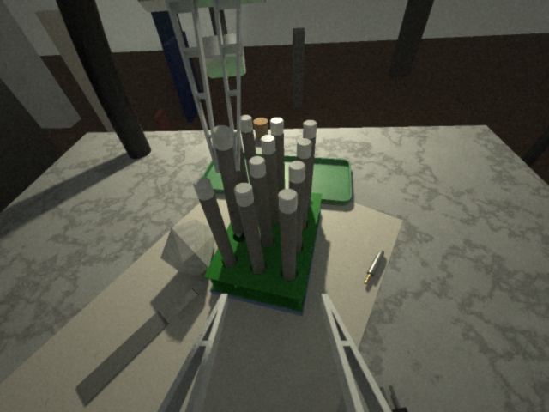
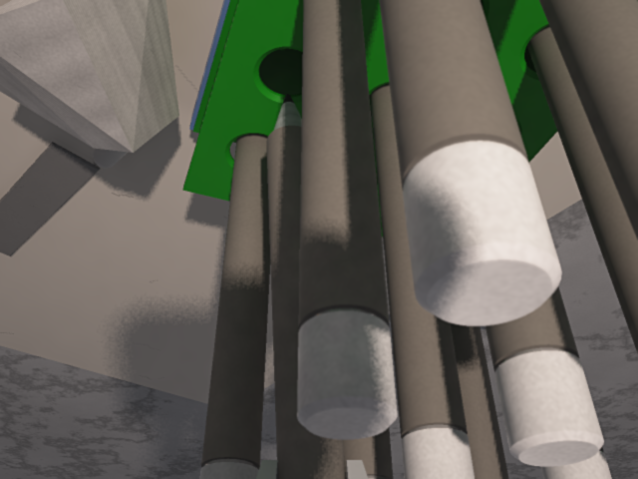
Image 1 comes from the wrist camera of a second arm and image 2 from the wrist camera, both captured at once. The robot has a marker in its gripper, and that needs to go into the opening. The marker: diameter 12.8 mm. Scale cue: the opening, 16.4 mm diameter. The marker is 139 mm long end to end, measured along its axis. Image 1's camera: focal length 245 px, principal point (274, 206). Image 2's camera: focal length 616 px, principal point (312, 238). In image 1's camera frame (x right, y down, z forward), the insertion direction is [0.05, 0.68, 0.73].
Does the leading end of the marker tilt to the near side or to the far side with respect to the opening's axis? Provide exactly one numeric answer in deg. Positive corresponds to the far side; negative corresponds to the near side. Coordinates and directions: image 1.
4.7

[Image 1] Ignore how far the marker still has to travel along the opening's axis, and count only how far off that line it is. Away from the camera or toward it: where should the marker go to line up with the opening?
Away from it

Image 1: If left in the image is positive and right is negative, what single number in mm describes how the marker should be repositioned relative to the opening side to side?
-1 mm

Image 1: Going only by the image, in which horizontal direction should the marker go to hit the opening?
Rightward
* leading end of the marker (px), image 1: (239, 237)
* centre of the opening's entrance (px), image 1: (240, 235)
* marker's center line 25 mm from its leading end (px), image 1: (237, 224)
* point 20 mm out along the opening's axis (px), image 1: (237, 224)
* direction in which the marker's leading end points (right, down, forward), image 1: [-0.02, 0.63, 0.77]
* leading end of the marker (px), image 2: (287, 95)
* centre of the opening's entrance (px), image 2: (288, 76)
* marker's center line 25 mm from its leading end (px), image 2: (292, 163)
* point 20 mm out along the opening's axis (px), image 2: (286, 125)
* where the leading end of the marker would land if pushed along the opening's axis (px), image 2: (288, 89)
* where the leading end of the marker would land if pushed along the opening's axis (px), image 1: (239, 239)
